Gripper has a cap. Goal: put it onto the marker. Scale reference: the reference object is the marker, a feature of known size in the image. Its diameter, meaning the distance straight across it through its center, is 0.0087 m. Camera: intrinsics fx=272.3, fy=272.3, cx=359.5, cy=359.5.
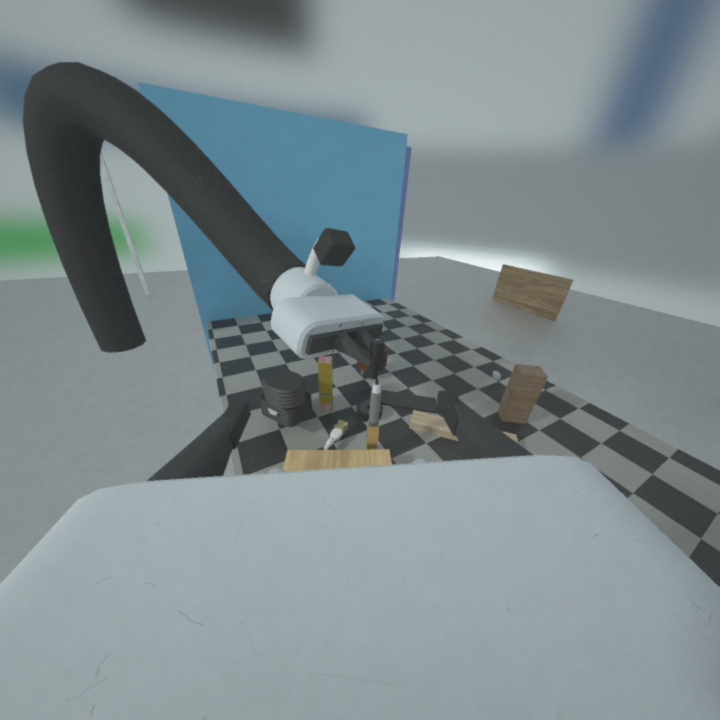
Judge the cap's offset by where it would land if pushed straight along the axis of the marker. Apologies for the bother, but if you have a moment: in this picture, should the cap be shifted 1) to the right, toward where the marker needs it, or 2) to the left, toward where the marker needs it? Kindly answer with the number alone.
1
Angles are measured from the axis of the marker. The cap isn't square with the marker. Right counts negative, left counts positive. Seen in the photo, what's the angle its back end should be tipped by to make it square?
3.7°
